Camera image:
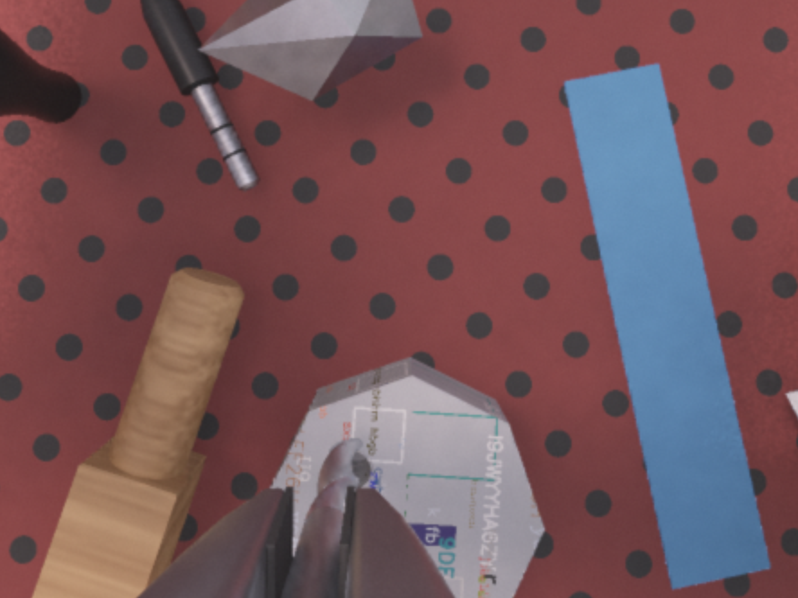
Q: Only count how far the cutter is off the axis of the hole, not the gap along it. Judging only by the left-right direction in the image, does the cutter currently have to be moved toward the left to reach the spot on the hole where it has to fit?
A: No
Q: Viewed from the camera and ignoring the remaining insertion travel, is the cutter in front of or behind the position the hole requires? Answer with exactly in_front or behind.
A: in_front
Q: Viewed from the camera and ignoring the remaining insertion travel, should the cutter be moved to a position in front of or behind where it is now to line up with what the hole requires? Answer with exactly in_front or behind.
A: behind
